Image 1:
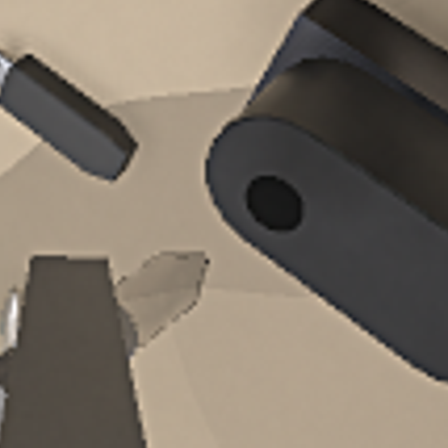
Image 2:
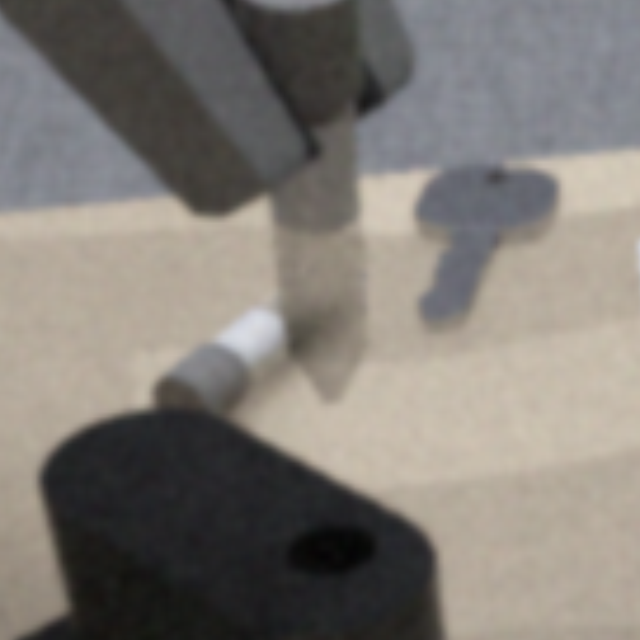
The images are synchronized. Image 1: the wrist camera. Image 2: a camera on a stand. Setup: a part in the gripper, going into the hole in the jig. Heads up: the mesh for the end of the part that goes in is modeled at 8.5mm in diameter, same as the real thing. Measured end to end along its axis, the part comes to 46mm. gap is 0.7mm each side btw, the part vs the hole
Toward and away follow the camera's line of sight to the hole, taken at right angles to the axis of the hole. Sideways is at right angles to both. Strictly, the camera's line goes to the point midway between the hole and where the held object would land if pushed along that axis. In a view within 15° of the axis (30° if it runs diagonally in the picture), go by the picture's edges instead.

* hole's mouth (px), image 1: [274, 204]
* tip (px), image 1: [202, 260]
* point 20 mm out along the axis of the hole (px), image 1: [217, 270]
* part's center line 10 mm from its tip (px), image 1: [163, 289]
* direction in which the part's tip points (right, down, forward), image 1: [0.62, -0.21, 0.76]
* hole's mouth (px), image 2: [332, 549]
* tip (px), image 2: [332, 397]
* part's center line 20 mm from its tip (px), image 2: [317, 229]
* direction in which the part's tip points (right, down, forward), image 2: [-0.04, 0.70, 0.71]
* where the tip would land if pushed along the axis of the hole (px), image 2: [354, 555]
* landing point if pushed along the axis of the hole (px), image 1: [257, 197]
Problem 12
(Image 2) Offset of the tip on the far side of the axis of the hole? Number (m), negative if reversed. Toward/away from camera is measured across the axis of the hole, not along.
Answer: -0.0017
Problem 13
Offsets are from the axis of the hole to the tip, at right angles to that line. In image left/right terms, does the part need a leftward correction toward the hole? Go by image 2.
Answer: Yes
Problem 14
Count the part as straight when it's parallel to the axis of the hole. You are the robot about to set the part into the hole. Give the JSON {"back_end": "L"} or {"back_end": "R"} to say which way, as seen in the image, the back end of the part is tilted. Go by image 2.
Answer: {"back_end": "R"}
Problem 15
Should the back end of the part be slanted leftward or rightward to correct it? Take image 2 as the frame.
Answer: It should be slanted leftward.
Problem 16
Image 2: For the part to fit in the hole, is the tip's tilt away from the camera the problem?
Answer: Yes
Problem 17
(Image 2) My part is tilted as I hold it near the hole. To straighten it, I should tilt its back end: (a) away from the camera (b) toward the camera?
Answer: a
